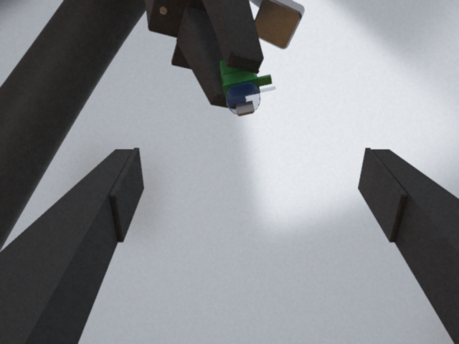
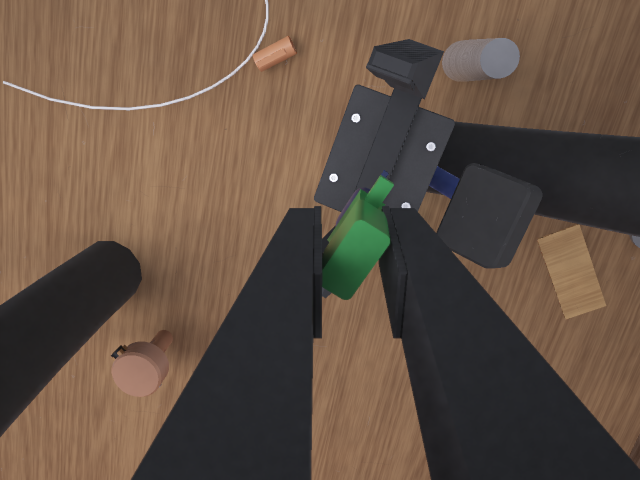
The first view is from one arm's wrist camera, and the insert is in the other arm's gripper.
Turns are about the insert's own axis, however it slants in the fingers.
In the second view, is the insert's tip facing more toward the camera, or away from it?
away
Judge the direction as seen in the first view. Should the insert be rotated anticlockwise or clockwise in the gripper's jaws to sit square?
clockwise
